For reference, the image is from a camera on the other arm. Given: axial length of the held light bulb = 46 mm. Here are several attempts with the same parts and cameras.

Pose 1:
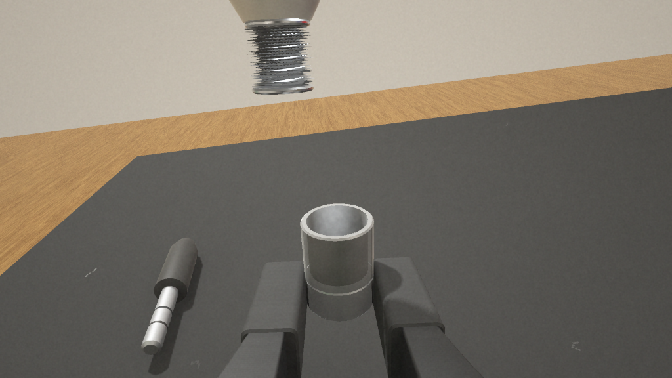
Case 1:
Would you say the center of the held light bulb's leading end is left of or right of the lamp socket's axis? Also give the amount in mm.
10.2 mm left
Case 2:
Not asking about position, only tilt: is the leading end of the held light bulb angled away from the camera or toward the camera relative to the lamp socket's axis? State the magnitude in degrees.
5° toward
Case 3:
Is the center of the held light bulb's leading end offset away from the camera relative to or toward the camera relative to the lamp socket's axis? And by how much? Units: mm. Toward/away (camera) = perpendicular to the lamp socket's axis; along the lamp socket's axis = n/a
4.3 mm away
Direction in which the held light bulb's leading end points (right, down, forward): [0.04, 0.94, 0.33]

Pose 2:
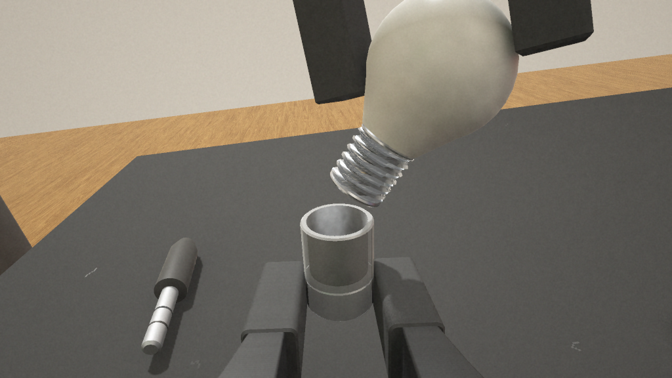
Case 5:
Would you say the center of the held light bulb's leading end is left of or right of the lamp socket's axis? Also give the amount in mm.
4.3 mm right
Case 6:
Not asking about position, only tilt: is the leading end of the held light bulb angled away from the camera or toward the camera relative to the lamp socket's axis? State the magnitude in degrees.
1° toward
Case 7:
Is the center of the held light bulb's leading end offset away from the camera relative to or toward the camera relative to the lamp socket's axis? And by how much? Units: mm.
1.5 mm toward
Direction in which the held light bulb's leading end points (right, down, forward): [-0.53, 0.78, 0.34]

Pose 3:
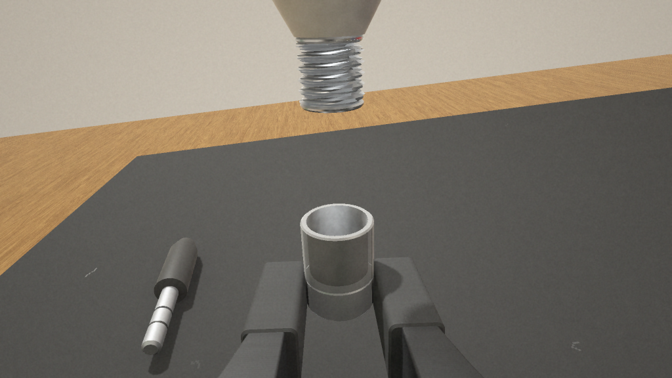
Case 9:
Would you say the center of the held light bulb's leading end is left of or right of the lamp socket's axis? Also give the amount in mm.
0.0 mm
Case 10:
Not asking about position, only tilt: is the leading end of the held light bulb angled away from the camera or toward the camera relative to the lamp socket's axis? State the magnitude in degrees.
0°
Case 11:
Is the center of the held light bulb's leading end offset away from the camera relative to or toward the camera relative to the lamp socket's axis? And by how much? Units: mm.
0.0 mm
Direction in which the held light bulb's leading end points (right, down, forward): [0.04, 0.91, 0.41]

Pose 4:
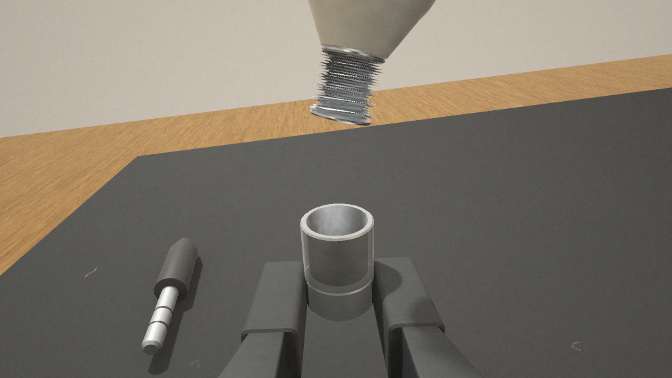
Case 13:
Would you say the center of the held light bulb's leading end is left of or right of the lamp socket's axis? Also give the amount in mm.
1.5 mm right
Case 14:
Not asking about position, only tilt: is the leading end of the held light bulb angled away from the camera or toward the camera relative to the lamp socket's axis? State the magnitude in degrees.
8° toward
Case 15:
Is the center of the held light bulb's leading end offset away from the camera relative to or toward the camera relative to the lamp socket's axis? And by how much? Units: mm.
0.1 mm away
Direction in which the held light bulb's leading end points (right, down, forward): [-0.20, 0.94, 0.26]

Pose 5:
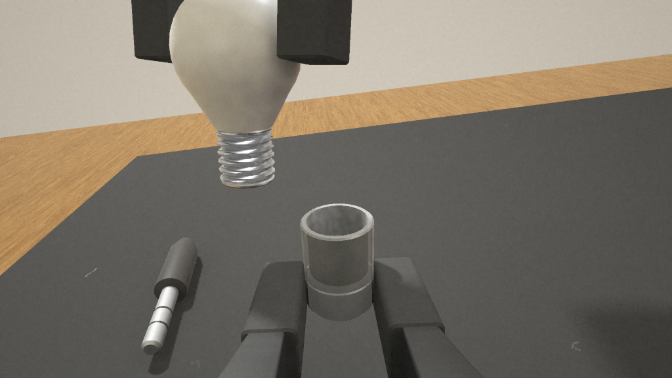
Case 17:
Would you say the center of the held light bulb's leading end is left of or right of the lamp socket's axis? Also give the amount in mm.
20.9 mm left
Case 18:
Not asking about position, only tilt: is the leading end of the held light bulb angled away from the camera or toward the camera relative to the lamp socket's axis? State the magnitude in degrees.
3° toward
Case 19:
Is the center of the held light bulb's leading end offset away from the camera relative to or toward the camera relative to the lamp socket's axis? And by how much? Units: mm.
13.0 mm away
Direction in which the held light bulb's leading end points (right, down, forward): [-0.01, 0.94, 0.35]

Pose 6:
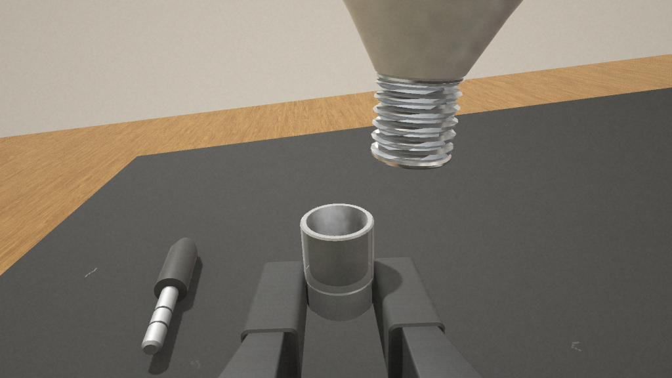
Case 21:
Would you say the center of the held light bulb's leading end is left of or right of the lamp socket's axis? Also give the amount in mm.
14.7 mm right
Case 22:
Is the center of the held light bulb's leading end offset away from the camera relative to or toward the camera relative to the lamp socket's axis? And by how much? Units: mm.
17.9 mm toward
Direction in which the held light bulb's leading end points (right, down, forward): [-0.03, 0.91, 0.41]

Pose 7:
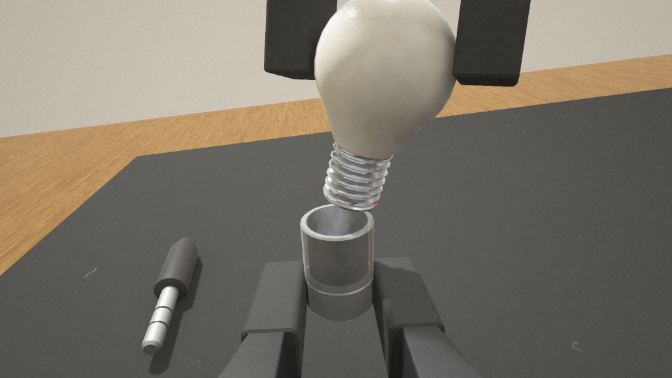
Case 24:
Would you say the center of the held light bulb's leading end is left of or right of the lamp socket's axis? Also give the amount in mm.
3.3 mm right
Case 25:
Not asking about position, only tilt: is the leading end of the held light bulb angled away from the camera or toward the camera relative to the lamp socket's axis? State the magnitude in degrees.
3° away
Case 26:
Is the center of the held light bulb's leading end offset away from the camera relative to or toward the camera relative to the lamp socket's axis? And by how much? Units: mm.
2.4 mm away
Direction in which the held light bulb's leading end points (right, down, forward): [-0.21, 0.87, 0.44]

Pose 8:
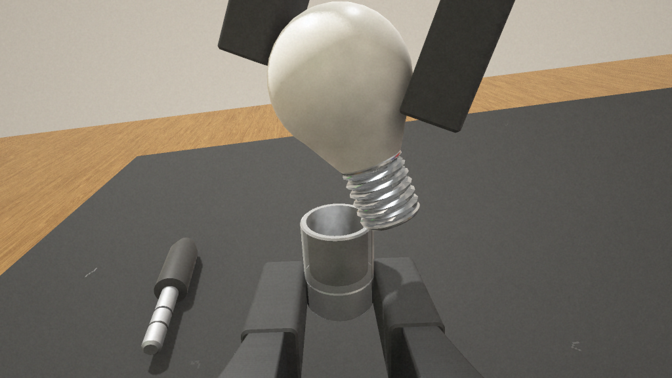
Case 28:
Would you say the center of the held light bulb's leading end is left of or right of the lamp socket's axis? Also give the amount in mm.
12.6 mm right
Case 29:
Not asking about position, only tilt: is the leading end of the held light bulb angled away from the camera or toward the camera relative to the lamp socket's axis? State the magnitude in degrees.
7° toward
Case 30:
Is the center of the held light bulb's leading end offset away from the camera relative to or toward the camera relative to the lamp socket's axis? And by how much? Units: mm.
5.3 mm toward
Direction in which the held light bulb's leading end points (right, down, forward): [0.37, 0.90, 0.25]
